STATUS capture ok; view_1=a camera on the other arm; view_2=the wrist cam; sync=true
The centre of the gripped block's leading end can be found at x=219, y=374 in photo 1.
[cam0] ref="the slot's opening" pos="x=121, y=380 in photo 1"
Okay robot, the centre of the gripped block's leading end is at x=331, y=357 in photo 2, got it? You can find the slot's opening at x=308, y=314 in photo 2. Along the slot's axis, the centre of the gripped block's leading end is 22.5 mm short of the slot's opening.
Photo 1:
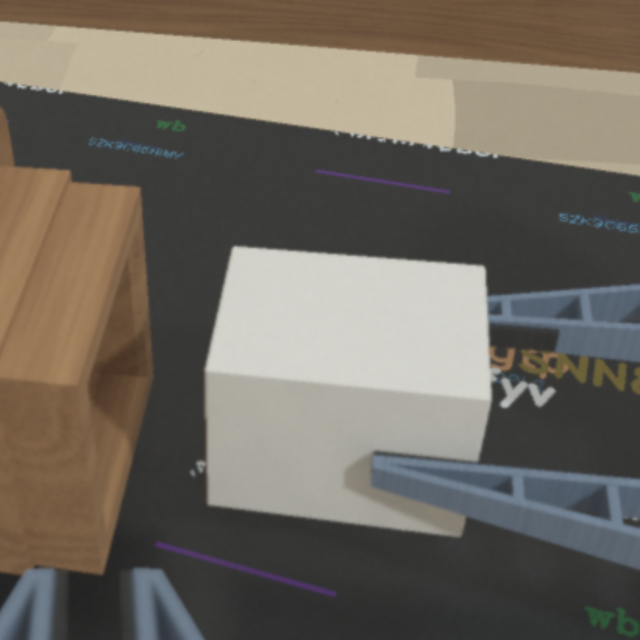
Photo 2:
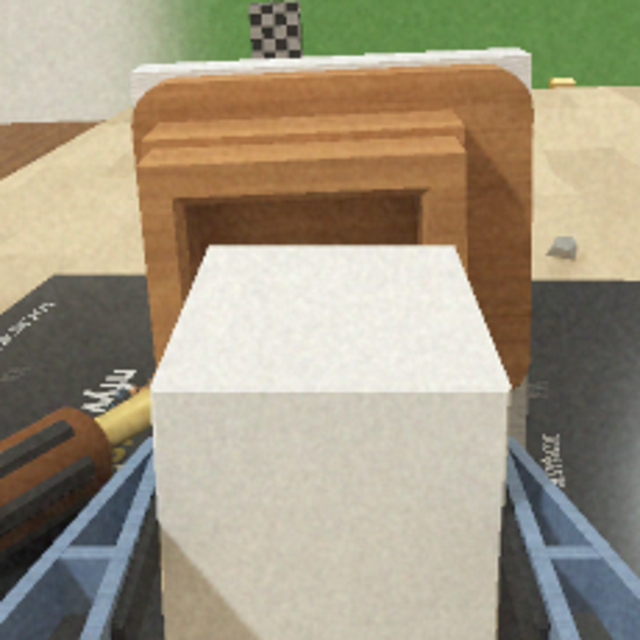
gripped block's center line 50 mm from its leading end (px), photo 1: x=441, y=397
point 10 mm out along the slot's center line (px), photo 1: x=163, y=384
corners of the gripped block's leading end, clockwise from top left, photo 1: x=232, y=246, x=231, y=377, x=206, y=504, x=204, y=370
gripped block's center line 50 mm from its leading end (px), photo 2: x=330, y=514
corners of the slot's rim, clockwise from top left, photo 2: x=182, y=207, x=422, y=197, x=427, y=415, x=202, y=424
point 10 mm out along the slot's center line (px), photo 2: x=307, y=333
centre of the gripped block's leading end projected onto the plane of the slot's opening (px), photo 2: x=331, y=311
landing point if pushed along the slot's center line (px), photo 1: x=125, y=364
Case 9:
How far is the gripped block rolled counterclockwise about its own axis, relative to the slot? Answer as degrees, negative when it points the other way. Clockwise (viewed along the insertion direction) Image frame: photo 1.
-3
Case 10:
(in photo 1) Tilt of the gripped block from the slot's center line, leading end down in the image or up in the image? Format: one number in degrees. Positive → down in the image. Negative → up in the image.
0
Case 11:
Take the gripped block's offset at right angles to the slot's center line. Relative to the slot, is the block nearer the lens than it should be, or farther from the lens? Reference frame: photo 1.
Farther
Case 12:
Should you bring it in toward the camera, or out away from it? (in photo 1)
In toward the camera
